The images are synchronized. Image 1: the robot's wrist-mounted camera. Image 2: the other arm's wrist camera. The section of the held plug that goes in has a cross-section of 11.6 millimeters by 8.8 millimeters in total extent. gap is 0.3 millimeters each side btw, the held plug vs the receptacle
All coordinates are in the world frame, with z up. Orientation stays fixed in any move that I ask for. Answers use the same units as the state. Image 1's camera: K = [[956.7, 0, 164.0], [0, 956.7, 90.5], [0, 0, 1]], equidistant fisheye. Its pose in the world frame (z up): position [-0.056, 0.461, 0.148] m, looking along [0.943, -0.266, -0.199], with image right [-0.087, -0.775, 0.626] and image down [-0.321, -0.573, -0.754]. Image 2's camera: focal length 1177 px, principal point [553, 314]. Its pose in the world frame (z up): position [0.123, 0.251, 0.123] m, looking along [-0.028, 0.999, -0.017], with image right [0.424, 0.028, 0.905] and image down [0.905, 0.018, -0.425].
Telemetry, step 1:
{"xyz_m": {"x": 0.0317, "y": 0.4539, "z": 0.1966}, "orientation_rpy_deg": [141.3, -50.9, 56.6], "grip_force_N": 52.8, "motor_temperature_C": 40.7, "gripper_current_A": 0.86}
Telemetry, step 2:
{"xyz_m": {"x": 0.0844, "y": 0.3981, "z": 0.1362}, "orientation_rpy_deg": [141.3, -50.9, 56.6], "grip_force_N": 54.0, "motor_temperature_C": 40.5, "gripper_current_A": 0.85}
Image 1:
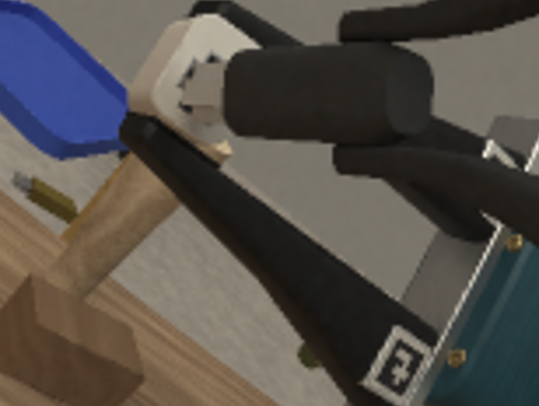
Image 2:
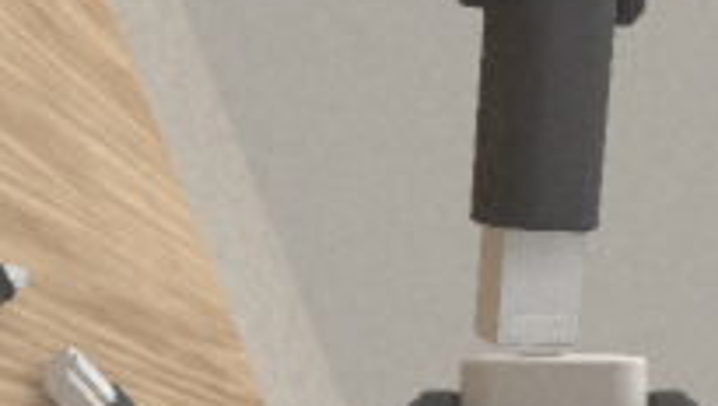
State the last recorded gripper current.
0.85 A
